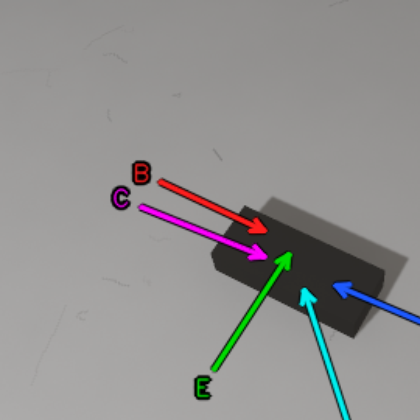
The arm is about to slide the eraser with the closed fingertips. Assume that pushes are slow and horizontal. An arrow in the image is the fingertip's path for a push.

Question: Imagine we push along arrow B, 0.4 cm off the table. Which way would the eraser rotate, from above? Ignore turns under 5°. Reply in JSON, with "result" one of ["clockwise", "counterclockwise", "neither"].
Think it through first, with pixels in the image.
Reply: The push goes from [160, 182] to [264, 230].
In the image, it goes mostly right.
The center of mass is at [297, 270].
The push's line passes above the center of mass.
Pushing right, above the center of mass, turns it clockwise.
Answer: {"result": "clockwise"}
